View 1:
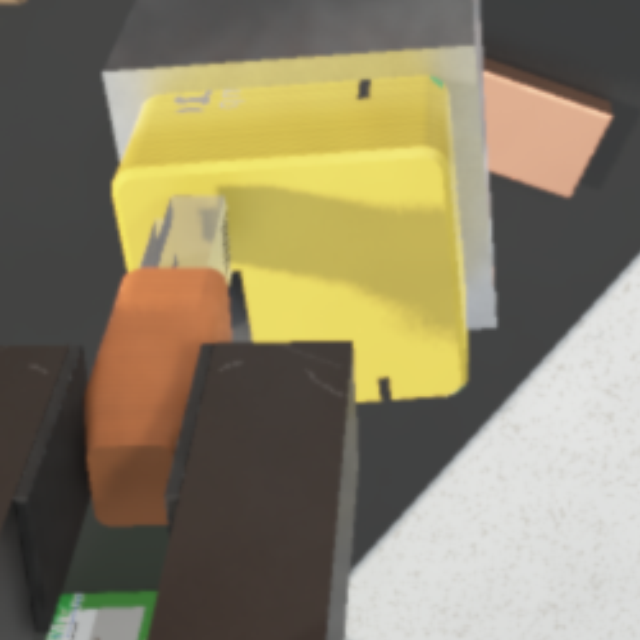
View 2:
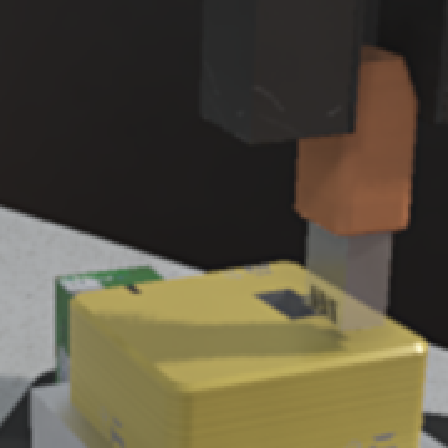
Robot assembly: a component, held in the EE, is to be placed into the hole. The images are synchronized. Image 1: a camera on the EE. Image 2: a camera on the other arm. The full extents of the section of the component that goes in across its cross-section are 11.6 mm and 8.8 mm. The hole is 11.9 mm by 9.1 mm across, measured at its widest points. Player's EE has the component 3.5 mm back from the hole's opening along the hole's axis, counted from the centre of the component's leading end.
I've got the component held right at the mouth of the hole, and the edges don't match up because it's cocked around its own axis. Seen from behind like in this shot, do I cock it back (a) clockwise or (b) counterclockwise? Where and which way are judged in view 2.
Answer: b

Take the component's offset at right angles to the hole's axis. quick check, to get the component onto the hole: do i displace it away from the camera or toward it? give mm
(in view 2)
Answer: away from the camera, 12.3 mm

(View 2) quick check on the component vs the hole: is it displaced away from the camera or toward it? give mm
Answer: toward the camera, 12.3 mm

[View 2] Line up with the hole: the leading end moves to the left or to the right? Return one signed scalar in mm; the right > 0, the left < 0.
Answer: -7.8

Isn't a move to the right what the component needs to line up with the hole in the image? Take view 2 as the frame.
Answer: No

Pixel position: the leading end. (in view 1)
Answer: (201, 233)

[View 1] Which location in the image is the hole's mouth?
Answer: (220, 308)

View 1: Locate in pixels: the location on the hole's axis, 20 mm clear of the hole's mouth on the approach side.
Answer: (194, 424)

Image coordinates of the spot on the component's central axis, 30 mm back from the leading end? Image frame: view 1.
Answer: (153, 414)

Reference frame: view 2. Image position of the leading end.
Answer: (343, 315)

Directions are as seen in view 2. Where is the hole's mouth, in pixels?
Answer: (290, 303)

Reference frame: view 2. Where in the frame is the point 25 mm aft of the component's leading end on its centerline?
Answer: (354, 153)

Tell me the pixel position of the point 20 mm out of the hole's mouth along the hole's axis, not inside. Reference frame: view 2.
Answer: (297, 183)

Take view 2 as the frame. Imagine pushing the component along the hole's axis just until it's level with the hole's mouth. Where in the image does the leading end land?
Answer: (341, 337)

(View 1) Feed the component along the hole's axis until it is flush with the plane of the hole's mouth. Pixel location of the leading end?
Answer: (206, 216)

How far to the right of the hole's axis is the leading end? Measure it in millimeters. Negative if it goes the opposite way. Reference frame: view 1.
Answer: -4.6

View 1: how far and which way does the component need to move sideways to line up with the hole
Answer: 4.6 mm right
